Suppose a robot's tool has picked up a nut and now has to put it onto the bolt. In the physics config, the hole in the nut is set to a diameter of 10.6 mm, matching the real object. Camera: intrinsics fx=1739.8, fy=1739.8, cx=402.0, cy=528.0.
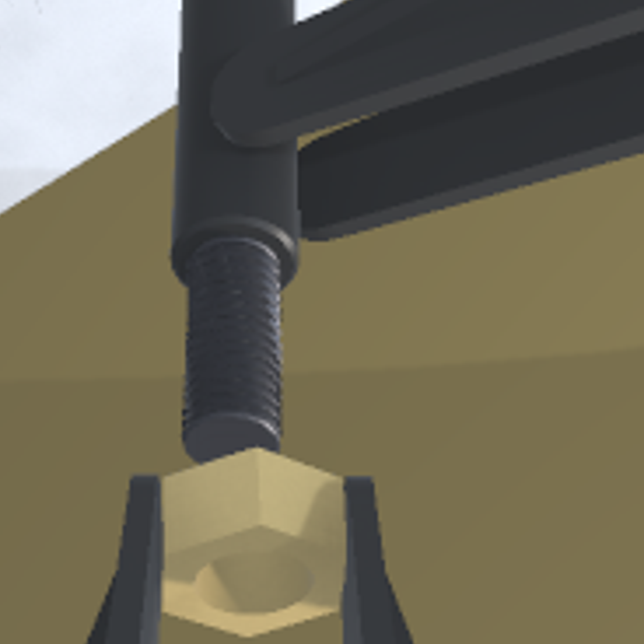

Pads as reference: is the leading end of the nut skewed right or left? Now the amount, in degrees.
Left, 3°
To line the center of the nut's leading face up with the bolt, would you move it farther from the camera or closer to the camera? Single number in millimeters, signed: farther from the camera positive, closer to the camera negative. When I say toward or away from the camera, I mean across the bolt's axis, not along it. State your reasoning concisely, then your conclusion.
Leading end at [250, 505], bolt at [232, 445]
Gap along the axis ≈ 11.7 mm
Pushed straight on, it lands at [251, 404]
Its miss has a component of 41.1 px closer to the camera
Scale that way ≈ 6.34 px/mm
Offset = 41.1 / 6.34 = 6.5 mm
Final answer: 6.5
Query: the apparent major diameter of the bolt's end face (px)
98 px
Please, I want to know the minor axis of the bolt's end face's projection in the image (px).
58 px
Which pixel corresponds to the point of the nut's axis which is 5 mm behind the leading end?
[252, 550]
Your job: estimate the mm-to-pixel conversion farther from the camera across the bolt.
6.1
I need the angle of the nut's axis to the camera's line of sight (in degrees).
55°
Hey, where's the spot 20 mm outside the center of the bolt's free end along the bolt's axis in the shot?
[229, 619]
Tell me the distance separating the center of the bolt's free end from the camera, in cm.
17.2 cm
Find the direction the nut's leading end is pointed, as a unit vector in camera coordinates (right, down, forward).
[-0.09, -0.83, 0.56]
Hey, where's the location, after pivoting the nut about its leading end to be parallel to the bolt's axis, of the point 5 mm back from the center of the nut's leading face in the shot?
[249, 550]
